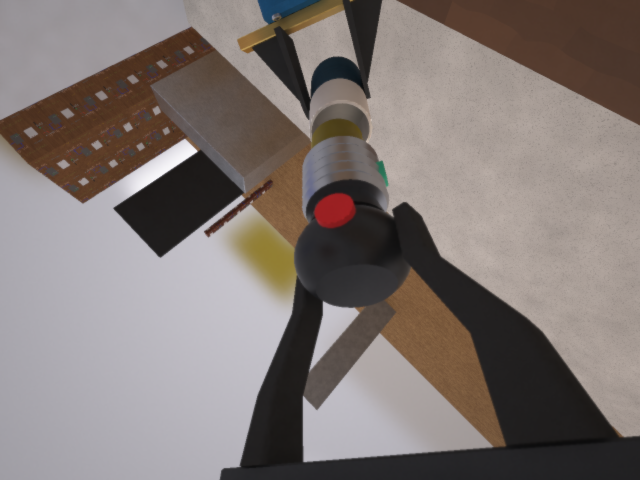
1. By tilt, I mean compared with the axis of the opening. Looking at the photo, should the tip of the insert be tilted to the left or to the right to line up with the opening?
To the right.

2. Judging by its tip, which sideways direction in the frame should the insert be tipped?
Right

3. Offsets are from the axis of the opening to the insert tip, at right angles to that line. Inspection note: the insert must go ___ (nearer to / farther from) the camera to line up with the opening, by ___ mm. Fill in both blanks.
Nearer to, 1.6 mm

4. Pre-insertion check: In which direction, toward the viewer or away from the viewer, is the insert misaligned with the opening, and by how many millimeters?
Away from the viewer, 1.6 mm

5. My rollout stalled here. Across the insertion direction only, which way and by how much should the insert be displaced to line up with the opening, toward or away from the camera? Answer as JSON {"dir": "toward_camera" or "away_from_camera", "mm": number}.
{"dir": "toward_camera", "mm": 1.6}

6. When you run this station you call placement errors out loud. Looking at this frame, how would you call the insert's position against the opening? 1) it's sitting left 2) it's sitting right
1

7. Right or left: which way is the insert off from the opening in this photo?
It's off to the left.
